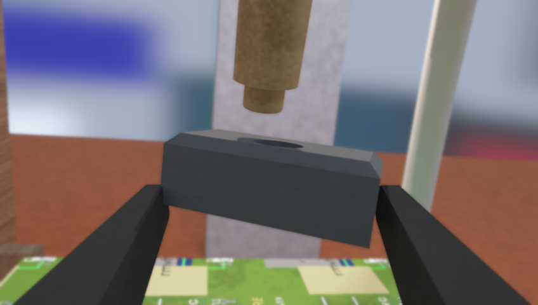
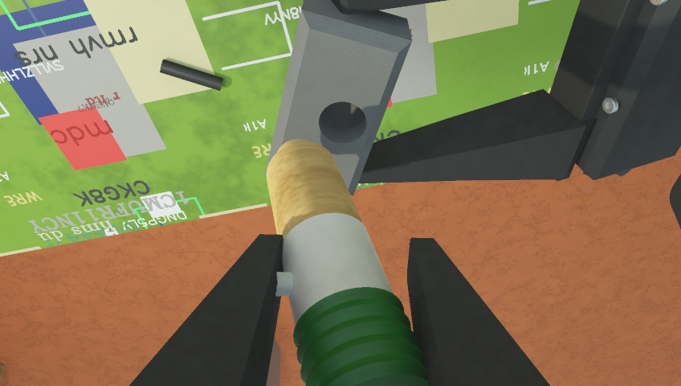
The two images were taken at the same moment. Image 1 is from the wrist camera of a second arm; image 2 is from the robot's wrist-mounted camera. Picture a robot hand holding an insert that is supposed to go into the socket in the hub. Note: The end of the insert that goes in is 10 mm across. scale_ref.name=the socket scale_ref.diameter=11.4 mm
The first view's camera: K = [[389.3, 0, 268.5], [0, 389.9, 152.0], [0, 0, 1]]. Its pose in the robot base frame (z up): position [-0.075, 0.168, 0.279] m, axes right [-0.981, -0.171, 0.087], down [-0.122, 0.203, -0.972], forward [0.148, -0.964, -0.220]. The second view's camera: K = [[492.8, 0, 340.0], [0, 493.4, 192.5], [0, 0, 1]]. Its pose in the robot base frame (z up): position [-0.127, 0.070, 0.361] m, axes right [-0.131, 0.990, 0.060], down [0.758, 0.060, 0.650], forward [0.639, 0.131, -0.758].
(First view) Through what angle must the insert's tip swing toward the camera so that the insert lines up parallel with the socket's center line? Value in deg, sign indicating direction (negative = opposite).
15
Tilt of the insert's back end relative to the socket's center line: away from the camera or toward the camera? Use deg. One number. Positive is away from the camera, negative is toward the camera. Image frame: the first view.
-15
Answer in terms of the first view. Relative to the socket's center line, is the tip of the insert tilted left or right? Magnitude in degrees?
Left, 1°
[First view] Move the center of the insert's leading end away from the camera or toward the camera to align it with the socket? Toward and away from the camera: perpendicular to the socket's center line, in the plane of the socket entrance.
Toward
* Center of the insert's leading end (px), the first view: [262, 107]
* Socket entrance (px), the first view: [278, 143]
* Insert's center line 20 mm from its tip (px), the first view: [272, 22]
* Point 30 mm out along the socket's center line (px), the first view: [295, 2]
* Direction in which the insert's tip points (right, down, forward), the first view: [-0.12, 0.91, 0.39]
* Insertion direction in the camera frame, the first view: [-0.12, 0.98, 0.14]
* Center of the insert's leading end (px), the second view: [296, 156]
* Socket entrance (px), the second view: [342, 123]
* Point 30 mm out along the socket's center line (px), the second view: [339, 205]
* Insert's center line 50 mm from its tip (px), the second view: [351, 330]
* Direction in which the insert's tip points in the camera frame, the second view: [-0.24, -0.60, 0.76]
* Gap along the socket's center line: 7 mm
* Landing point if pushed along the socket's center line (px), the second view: [299, 139]
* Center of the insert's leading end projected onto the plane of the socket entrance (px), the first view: [259, 136]
